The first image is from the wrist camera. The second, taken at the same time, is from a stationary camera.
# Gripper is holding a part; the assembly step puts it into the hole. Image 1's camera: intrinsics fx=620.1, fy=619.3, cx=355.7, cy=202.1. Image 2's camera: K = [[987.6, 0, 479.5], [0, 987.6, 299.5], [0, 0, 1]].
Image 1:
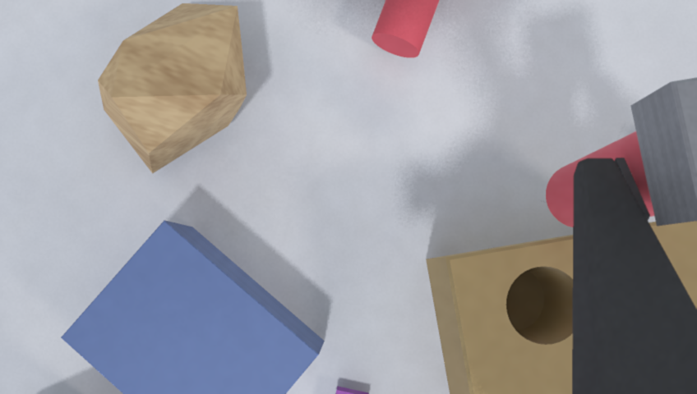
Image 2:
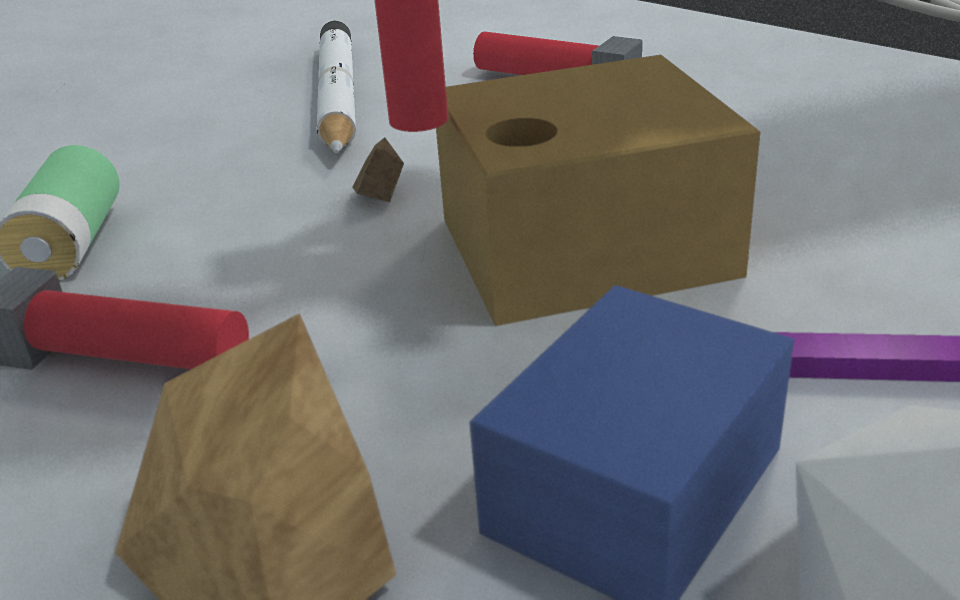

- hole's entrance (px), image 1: [544, 305]
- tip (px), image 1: [578, 195]
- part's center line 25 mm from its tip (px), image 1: [617, 182]
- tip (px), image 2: [418, 119]
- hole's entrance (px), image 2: [521, 131]
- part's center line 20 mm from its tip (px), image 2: [411, 50]
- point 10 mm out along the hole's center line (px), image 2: [520, 97]
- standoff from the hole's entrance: 2.8 mm
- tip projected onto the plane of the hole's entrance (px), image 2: [419, 129]
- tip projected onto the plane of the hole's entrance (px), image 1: [574, 196]
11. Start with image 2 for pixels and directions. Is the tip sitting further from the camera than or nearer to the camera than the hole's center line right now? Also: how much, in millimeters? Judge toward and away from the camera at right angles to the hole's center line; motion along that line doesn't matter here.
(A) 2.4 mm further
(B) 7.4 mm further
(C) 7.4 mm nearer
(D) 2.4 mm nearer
B
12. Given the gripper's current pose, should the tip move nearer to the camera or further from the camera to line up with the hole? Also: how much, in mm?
7.4 mm nearer
